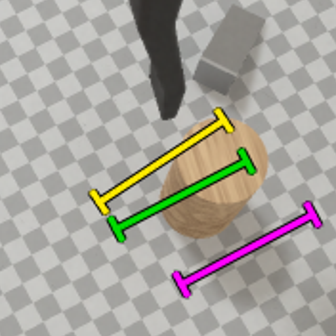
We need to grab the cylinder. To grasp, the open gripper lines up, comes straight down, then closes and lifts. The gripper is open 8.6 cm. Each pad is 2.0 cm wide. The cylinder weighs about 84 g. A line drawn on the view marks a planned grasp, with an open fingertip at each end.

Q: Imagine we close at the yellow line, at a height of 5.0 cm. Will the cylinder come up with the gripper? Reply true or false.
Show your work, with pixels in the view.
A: Open fingertips: (99, 202) and (223, 120)
Way in: clear.
The fingers overlap it by 2.9 cm from their tips.
They meet a corner or a slope.
That's too steep for friction to hold.
Answer: false
